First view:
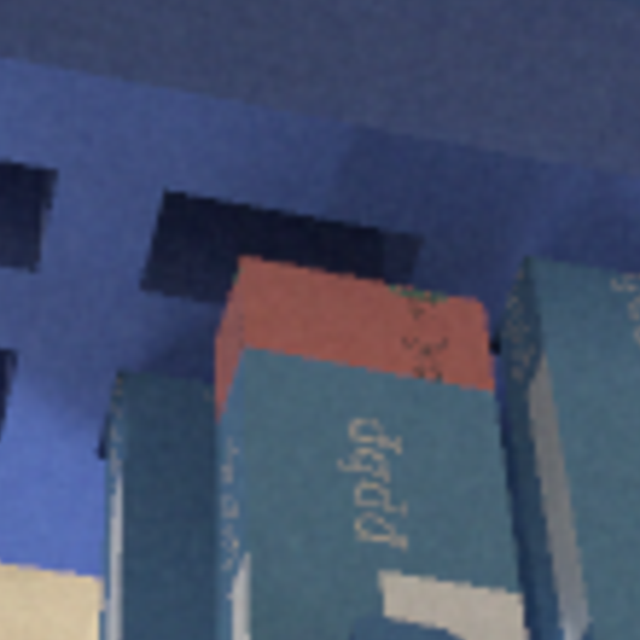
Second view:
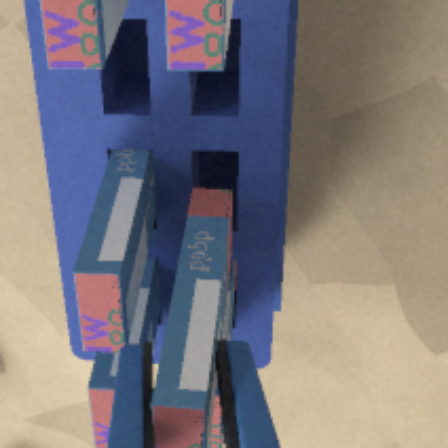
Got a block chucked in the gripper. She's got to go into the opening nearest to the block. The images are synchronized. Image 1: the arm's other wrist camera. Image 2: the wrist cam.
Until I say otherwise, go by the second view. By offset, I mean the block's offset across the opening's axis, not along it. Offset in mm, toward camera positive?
-6 mm

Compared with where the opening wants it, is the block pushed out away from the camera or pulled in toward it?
Pushed out

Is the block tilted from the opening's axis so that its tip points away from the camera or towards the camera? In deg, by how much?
0.1° towards

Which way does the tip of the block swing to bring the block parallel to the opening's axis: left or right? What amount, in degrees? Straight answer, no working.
1.0° left
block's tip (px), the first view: (348, 319)
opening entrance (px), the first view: (280, 264)
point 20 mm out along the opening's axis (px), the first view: (287, 426)
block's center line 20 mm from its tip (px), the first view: (360, 492)
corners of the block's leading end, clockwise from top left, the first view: (242, 254), (483, 300), (450, 380), (216, 337)
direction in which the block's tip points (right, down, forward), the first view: [-0.01, -0.70, 0.71]
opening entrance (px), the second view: (214, 192)
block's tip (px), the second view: (212, 225)
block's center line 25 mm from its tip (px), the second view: (201, 295)
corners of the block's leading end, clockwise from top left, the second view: (192, 187), (232, 189), (230, 261), (193, 259)
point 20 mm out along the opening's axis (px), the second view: (208, 243)
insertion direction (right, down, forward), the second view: [0.13, -0.61, 0.78]
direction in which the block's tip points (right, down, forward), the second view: [0.15, -0.61, 0.78]
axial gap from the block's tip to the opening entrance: 5 mm
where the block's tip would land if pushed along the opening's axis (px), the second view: (213, 212)
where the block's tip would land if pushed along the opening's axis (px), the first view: (345, 278)

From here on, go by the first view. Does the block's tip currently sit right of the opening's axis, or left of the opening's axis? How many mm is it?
5 mm right

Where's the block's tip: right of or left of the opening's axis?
right
